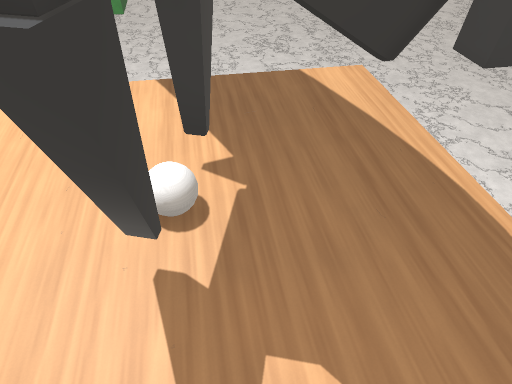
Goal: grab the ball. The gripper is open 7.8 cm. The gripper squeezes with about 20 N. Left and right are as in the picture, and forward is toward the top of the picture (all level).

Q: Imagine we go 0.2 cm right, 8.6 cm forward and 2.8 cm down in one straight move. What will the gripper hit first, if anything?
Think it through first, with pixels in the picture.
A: Path of the gripper's tip: (174, 175) to (201, 129)
Height above the table: 2.6 cm to -0.1 cm
After 2.5 cm, a finger hits the ball at (163, 204).
Answer: The ball
